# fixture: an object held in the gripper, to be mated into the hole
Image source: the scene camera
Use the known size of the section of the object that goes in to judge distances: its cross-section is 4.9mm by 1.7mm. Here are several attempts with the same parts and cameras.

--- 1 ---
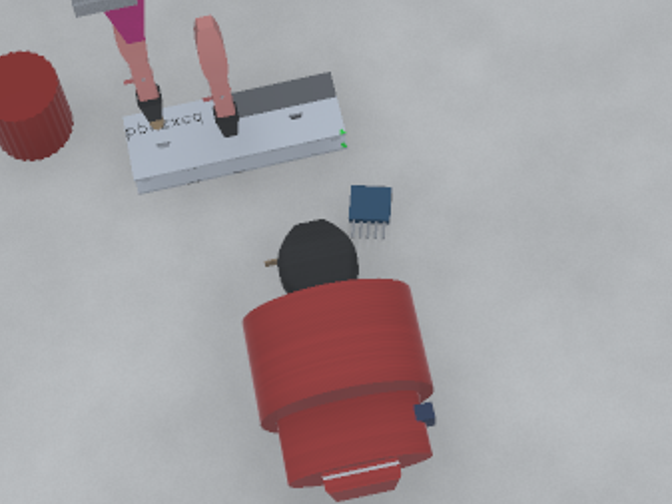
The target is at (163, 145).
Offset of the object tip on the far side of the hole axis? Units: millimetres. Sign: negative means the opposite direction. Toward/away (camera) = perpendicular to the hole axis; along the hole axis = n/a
0.0
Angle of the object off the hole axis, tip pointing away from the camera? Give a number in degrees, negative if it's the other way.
0
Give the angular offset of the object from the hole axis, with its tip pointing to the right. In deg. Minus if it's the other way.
0

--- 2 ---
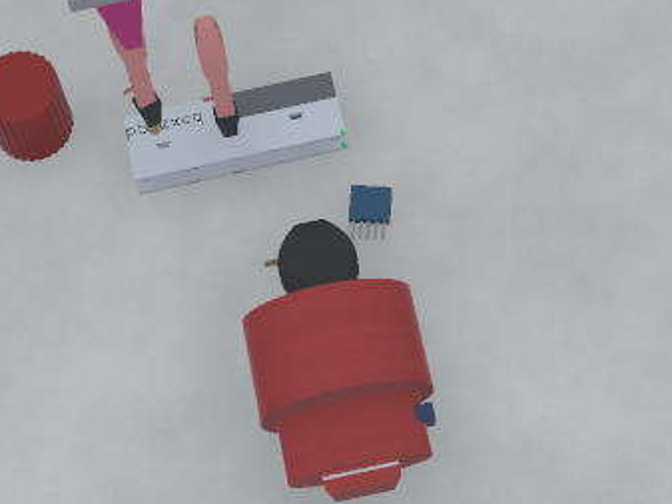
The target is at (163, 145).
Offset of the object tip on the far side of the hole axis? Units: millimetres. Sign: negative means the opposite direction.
+2.3
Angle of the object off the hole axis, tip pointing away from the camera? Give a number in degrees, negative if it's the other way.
0
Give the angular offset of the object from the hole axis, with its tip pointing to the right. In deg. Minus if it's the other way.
0

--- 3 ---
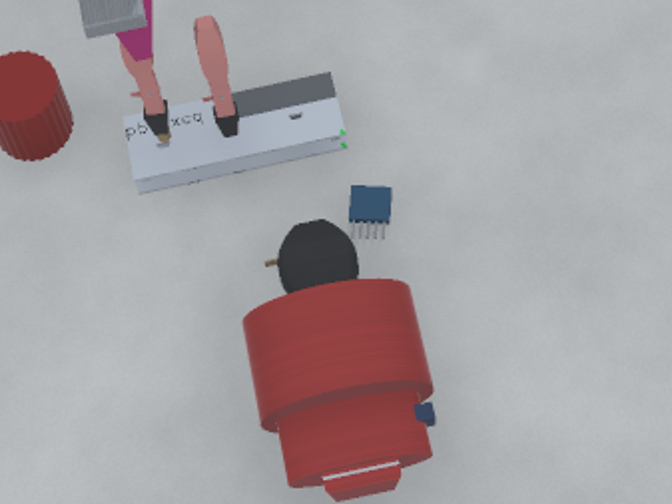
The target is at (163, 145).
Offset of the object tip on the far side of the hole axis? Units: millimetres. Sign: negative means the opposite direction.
+0.9
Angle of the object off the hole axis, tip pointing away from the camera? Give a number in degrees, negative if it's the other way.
0
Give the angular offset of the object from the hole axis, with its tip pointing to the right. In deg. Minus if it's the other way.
0

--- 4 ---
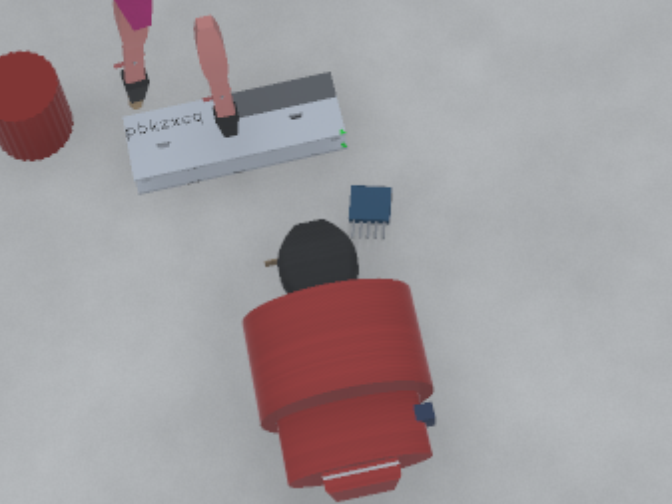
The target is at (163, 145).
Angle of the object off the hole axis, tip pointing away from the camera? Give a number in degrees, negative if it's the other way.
+5
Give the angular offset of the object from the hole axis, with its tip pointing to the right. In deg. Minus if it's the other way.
-6

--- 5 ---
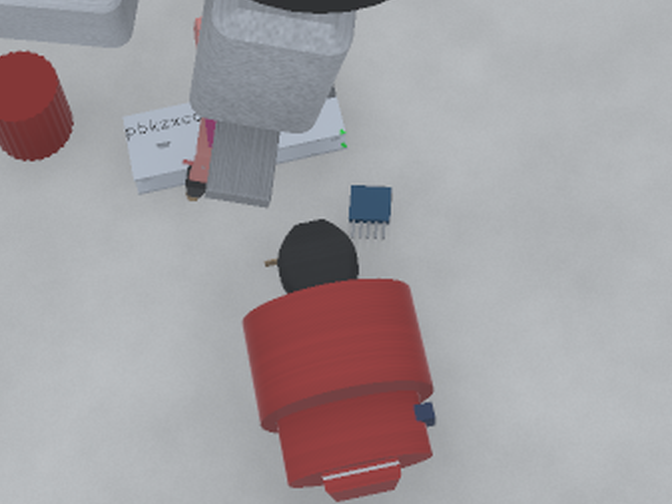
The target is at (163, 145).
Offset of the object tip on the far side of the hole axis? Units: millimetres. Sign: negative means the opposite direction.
-26.6
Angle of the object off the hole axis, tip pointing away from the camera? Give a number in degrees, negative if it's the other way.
+11
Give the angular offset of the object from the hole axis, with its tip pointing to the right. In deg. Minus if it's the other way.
-11

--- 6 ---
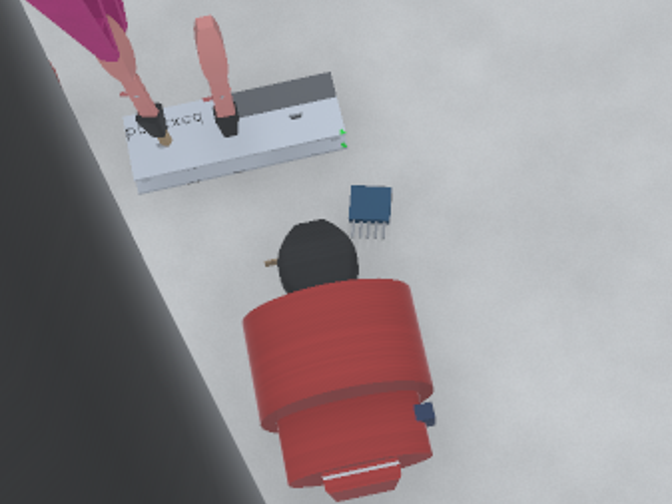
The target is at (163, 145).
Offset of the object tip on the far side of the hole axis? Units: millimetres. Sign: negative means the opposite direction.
-1.4
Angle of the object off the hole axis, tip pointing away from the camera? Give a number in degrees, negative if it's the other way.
-4
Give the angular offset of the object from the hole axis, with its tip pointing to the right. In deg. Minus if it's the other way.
+7

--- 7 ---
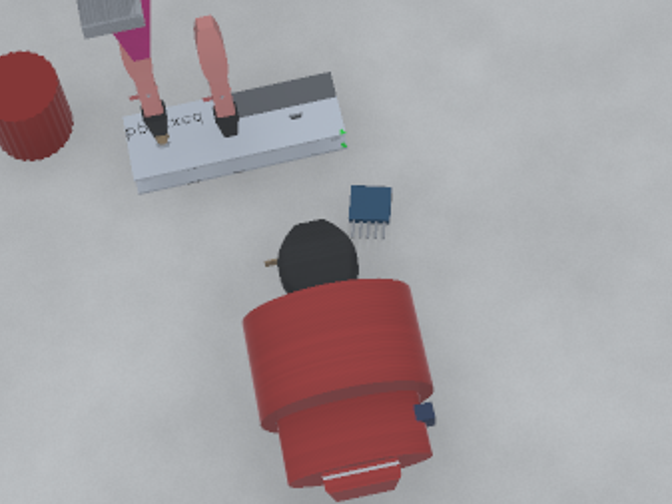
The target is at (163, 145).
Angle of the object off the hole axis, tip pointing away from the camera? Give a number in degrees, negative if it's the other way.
0
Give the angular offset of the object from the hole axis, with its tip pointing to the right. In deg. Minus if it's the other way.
0
